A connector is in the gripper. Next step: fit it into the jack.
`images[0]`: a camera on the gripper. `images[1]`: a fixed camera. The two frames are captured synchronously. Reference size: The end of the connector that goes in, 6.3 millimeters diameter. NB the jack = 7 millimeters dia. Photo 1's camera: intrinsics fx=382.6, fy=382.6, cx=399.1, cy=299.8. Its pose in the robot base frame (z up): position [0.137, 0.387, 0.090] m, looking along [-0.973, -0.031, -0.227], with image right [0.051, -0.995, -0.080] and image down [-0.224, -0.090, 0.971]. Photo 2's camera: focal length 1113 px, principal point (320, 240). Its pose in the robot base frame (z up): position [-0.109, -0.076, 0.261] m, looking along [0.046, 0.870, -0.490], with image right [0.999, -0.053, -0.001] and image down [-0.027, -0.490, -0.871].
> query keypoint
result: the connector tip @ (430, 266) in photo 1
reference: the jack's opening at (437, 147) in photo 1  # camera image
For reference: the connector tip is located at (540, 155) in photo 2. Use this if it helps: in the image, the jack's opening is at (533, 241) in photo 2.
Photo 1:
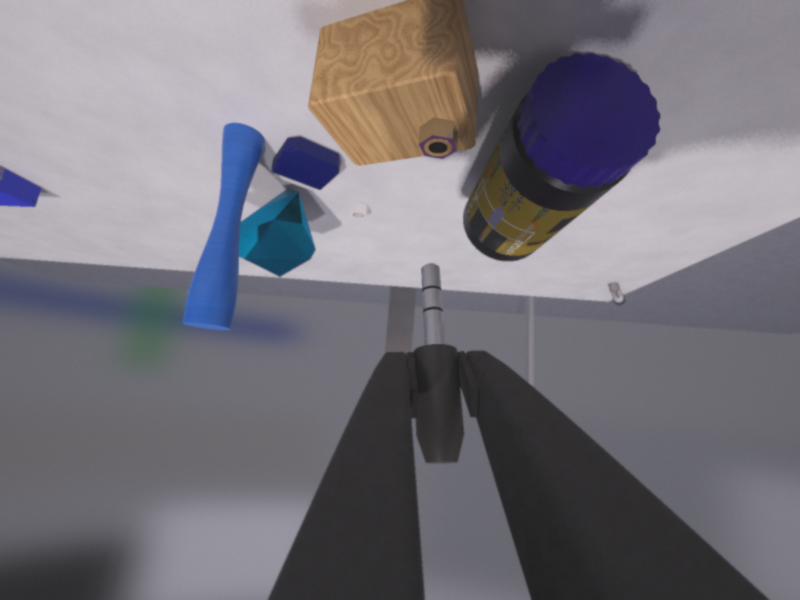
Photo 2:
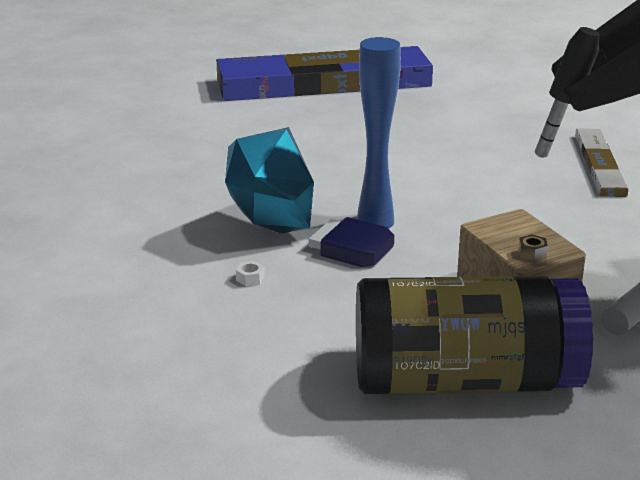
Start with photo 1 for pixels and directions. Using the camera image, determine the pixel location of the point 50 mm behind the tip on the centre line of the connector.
(439, 419)
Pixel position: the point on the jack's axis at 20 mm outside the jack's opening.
(434, 198)
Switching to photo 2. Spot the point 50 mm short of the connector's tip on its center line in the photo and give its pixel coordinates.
(580, 55)
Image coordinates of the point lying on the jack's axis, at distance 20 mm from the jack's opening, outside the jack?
(537, 204)
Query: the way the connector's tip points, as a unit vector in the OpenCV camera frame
[-0.23, 0.81, 0.54]
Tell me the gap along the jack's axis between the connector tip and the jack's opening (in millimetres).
45 mm
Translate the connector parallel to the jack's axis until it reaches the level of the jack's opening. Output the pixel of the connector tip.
(531, 241)
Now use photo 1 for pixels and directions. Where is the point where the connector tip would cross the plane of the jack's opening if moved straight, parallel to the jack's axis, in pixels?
(437, 149)
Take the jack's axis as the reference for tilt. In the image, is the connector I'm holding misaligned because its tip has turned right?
No
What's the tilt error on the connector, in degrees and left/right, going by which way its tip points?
6° left
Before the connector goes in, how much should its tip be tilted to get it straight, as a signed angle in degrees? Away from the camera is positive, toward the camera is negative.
-13°
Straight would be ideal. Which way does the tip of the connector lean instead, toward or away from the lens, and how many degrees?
Away from the lens, 13°
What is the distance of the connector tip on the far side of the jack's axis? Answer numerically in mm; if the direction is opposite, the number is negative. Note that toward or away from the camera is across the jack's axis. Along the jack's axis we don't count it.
+1
